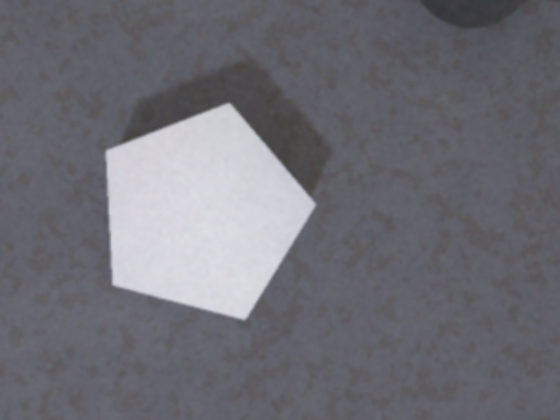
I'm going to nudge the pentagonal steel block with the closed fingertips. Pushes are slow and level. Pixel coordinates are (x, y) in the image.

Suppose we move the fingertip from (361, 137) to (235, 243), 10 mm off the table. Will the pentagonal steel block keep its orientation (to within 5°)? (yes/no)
no
